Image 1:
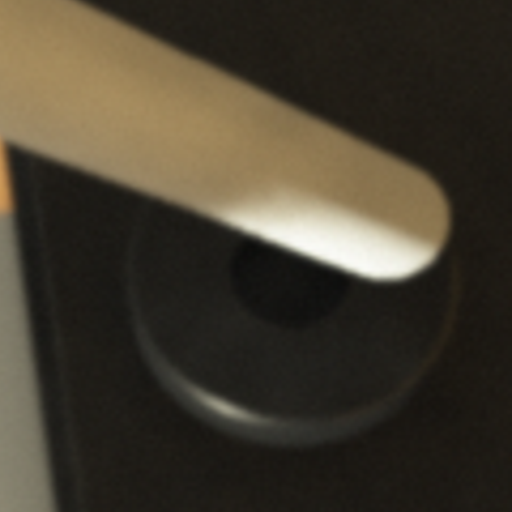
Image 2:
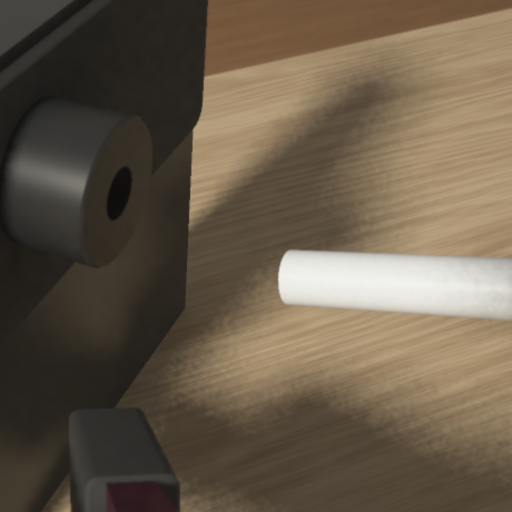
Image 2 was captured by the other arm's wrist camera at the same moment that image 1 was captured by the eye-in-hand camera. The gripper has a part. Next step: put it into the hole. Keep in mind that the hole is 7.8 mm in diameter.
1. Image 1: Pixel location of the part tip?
(386, 219)

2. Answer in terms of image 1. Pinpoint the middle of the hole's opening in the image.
(289, 273)

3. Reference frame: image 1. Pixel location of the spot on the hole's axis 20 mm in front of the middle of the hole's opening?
(296, 225)

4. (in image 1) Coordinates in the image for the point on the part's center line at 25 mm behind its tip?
(269, 168)

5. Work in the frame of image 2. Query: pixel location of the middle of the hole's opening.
(119, 193)

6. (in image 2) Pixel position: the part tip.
(289, 277)

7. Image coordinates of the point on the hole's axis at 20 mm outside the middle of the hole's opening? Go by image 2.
(256, 231)

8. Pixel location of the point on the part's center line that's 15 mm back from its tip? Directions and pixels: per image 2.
(407, 283)

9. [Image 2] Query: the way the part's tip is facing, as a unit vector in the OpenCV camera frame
[-0.81, -0.06, 0.58]

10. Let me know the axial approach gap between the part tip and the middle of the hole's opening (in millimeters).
25

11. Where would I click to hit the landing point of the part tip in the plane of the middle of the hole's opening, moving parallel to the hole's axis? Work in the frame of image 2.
(116, 226)

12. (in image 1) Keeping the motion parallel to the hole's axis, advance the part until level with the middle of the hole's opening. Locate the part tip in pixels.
(367, 281)

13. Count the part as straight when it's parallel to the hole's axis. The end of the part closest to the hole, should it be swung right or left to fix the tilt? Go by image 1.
It should be swung left.

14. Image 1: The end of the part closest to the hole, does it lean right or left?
It leans right.

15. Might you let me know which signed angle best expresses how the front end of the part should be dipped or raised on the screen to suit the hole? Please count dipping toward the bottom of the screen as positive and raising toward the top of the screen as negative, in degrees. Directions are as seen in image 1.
+2°

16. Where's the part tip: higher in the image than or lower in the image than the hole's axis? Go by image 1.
lower

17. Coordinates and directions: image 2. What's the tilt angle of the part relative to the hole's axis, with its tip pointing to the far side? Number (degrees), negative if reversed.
11

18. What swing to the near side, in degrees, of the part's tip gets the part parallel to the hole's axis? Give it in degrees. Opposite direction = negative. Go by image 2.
11
